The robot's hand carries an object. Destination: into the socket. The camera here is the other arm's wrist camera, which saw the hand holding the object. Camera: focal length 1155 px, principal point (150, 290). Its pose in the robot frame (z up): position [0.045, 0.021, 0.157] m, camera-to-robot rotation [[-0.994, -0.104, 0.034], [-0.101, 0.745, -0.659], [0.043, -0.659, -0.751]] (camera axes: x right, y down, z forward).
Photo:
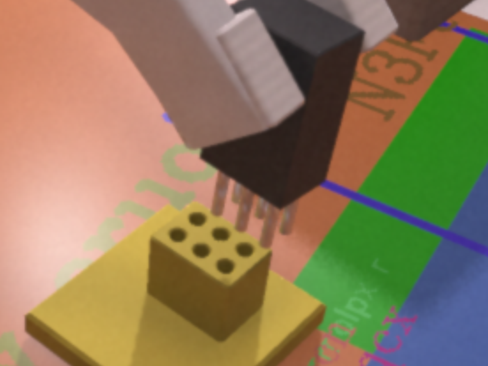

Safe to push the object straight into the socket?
No. Swing the object's tail end 3 degrees left and 7 degrees to the near side, pivoting on its tip. Roll it 3 degrees counterclockwise, as seen from its tail end. Move the object 6 mm left and 1 mm to the far side. Then push it straight in.

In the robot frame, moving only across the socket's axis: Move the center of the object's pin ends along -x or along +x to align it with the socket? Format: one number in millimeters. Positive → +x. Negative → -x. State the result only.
+6

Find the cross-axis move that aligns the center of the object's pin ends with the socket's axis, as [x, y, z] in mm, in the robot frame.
[5.8, -0.9, 0.0]

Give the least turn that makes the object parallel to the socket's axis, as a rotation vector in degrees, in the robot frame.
[-6, 3, 0]

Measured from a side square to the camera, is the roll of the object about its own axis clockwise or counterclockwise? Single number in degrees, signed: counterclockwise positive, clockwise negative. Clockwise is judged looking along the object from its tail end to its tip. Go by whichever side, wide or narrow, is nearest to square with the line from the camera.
-32

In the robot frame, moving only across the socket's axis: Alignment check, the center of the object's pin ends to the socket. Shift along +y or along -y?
-y

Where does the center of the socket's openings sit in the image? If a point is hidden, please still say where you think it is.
(211, 242)

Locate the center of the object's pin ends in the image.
(250, 222)

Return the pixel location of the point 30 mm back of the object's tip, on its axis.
(286, 59)

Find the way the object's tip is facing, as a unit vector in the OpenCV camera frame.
[-0.11, 0.73, 0.67]

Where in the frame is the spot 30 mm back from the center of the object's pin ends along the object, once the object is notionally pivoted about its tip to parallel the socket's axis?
(273, 71)

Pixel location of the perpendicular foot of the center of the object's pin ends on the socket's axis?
(214, 214)

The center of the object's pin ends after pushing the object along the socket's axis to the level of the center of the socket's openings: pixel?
(246, 249)
